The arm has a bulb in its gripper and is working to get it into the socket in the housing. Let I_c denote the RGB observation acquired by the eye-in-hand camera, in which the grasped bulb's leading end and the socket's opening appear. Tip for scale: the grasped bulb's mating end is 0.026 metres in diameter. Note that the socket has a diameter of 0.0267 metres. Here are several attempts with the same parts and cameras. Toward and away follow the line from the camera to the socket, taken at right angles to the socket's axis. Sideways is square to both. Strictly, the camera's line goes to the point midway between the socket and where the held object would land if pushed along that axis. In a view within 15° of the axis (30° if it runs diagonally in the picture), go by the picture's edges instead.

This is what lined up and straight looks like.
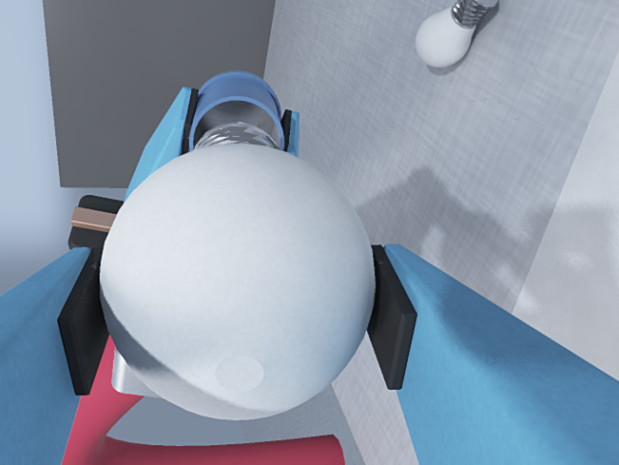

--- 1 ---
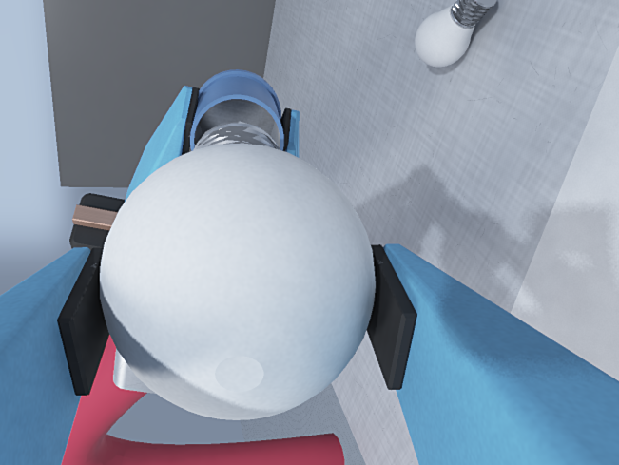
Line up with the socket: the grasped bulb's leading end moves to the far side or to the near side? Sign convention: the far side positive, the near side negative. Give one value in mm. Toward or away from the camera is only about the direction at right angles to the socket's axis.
0

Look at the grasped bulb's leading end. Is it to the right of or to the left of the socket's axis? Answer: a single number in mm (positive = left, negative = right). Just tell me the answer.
0

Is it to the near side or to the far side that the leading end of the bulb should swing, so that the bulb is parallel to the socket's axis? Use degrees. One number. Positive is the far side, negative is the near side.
0
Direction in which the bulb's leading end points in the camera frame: [-0.03, -0.50, 0.86]

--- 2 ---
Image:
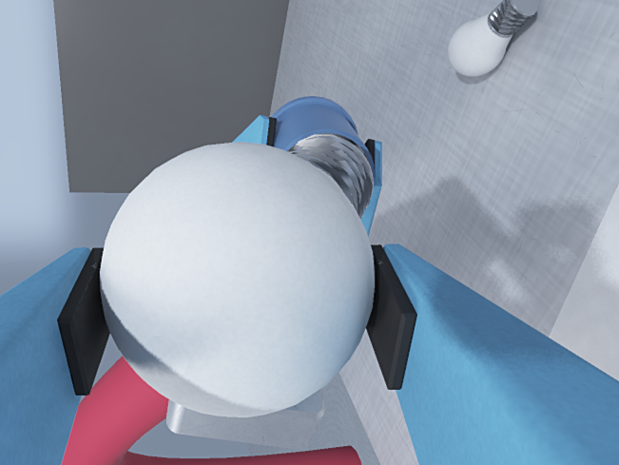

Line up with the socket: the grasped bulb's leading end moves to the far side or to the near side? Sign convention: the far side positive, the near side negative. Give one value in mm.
3

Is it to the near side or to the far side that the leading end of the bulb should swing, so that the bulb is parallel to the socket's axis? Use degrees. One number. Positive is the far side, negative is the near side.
-14
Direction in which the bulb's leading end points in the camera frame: [0.41, -0.42, 0.81]

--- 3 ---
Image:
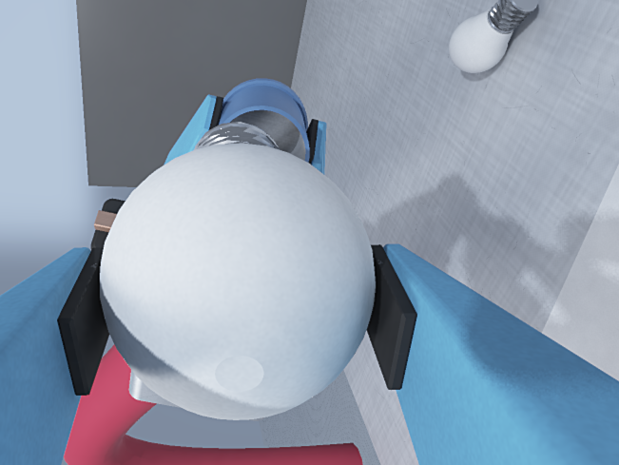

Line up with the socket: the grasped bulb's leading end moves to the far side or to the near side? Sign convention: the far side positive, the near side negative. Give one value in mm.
1

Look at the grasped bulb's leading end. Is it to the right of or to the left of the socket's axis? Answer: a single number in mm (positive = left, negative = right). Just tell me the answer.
6
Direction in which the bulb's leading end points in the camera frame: [-0.03, -0.50, 0.86]

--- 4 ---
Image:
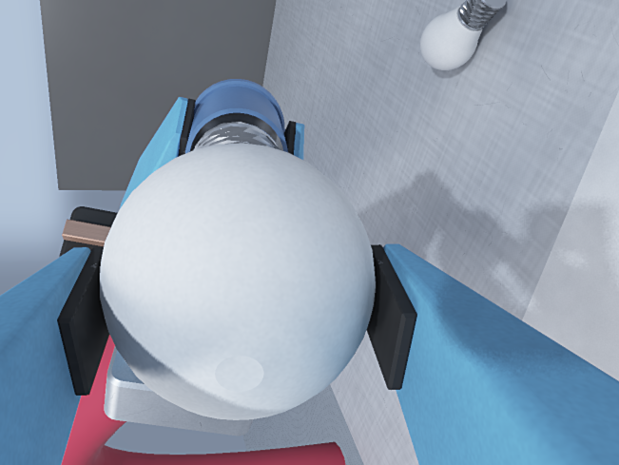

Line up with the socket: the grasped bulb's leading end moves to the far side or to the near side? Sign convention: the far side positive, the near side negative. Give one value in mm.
0

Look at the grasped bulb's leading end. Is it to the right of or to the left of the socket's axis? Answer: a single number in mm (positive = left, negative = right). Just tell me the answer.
0

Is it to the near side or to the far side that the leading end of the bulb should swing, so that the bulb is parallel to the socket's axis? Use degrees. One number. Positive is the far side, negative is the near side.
0
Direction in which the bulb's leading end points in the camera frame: [-0.03, -0.50, 0.86]

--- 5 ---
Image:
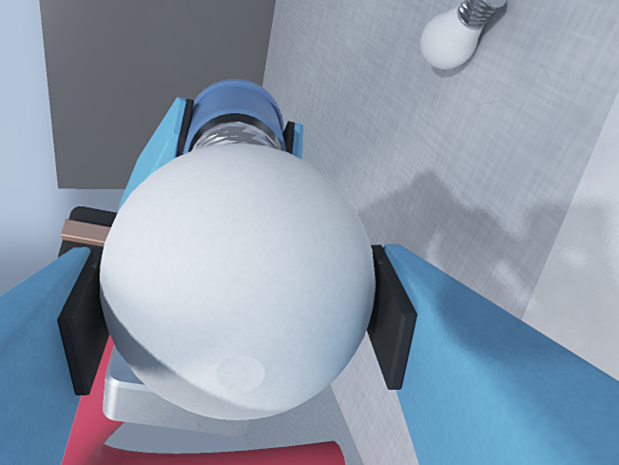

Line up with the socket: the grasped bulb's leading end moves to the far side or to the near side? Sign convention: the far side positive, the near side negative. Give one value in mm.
0

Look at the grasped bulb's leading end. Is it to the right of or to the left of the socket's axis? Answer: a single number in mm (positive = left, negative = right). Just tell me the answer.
0

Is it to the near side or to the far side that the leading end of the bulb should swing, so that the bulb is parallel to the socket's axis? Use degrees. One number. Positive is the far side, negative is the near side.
0
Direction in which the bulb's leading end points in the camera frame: [-0.03, -0.50, 0.86]
